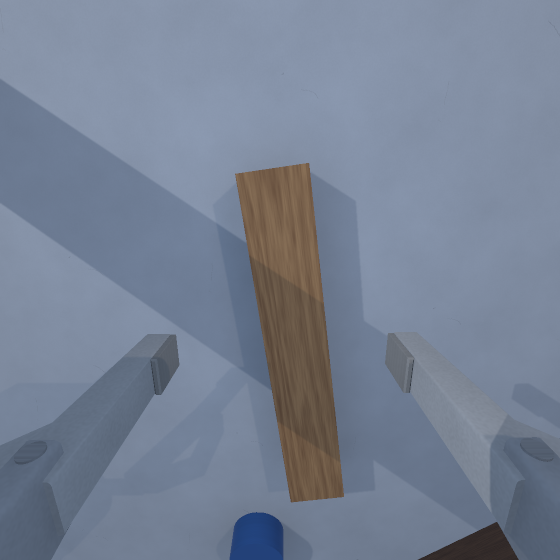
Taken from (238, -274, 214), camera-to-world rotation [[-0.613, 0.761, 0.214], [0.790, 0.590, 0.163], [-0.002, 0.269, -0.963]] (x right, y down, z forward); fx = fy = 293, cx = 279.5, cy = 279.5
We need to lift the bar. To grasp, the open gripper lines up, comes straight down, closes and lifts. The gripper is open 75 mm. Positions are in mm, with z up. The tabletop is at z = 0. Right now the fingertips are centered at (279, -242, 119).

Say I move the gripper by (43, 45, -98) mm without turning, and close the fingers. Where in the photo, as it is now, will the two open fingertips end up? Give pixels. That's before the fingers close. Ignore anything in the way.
(243, 358) and (344, 357)

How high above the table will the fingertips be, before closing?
21 mm

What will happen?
It's held firmly, and lifts cleanly.

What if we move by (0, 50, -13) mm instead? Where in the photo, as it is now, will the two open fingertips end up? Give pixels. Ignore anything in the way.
(285, 397) and (459, 396)

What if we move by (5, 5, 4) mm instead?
(178, 373) and (390, 372)

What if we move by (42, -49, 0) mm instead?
(3, 357) and (208, 356)

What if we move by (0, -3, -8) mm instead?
(178, 335) and (373, 333)

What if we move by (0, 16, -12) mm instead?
(221, 356) and (404, 355)

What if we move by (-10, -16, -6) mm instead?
(160, 297) and (365, 295)

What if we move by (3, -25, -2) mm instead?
(116, 315) and (327, 313)

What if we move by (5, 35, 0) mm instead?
(249, 408) and (445, 407)
